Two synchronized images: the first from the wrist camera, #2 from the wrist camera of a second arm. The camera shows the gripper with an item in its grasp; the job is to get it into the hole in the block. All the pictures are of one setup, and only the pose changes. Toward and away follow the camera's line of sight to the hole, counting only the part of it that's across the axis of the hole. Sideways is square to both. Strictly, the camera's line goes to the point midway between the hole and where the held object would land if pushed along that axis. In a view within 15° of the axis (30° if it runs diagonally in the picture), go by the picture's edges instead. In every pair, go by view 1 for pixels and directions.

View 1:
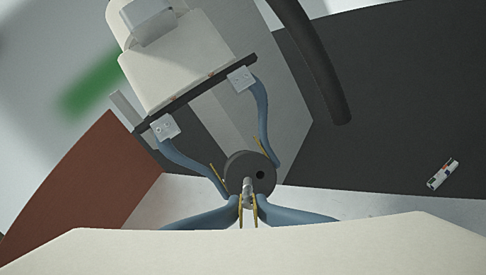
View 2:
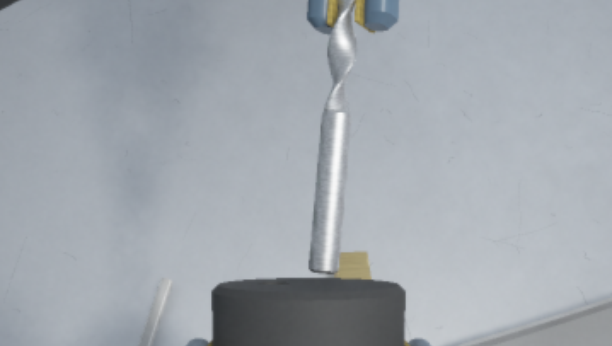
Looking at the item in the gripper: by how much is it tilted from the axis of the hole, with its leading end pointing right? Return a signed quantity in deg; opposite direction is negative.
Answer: 5
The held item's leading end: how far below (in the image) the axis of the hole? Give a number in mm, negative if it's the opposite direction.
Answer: 4
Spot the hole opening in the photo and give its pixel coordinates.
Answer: (260, 175)
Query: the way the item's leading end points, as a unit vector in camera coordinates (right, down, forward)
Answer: [0.01, -0.09, 1.00]

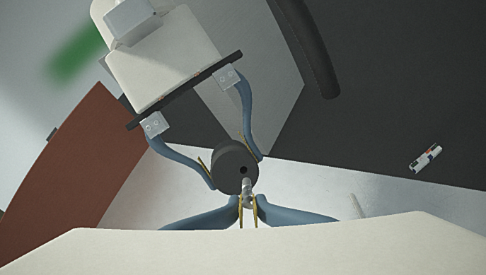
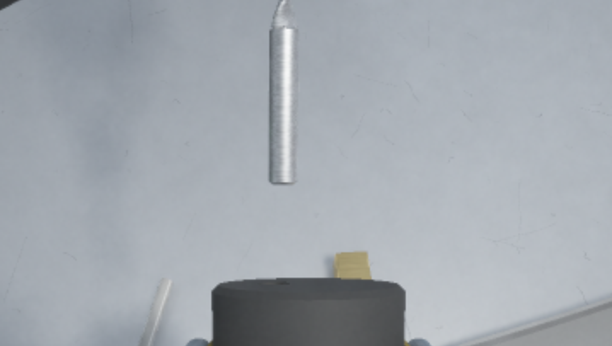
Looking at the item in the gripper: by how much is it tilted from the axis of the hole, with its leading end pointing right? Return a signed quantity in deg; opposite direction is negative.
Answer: 3
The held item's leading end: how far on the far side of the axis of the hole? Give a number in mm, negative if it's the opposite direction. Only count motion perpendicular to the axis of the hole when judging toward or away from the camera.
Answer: 3
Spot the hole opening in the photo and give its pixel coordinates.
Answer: (243, 170)
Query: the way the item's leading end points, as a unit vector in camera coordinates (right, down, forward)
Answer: [0.00, -0.08, 1.00]
